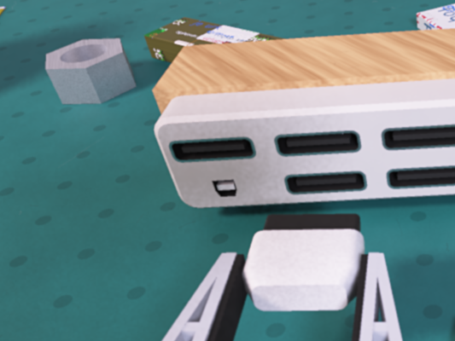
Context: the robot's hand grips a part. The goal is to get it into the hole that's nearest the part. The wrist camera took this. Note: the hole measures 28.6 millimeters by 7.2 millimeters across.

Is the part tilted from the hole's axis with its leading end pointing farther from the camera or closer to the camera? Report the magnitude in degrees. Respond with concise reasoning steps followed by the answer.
If it were straight, the part would be seen about 40° from end-on
It's seen about 38° from end-on
Its rear end leans 40 - 38 = 2° closer to the camera, so its leading end points farther from the camera
Final answer: 2 degrees farther
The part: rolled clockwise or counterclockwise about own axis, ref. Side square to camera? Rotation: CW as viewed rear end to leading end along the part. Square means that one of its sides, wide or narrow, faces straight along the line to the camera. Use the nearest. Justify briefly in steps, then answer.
Across its leading end, its midline runs from [267, 222] to [360, 221]
Square to the camera, that would run from [267, 213] to [359, 230]
So it's rolled about 15° counterclockwise
Final answer: Counterclockwise
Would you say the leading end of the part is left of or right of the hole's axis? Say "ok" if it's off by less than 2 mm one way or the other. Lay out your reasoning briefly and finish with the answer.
Leading end at [314, 222], hole at [317, 143]
Gap along the axis ≈ 43.7 mm
Pushed straight in, it lands at [330, 145]
Its miss has a component of 12.6 px right
Scale that way ≈ 2.87 px/mm
Offset = 12.6 / 2.87 = 4.4 mm
Final answer: Right
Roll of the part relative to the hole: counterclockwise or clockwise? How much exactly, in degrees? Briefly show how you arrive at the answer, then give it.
Across its leading end, its midline runs from [267, 222] to [360, 221]
Matched to the hole, that would run from [268, 225] to [360, 219]
So it's rolled about 4° clockwise
Final answer: 4 degrees clockwise
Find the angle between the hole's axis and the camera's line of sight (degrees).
32
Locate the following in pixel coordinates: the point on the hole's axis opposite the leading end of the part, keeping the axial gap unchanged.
[299, 219]
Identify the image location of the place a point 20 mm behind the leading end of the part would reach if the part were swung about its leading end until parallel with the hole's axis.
[304, 267]
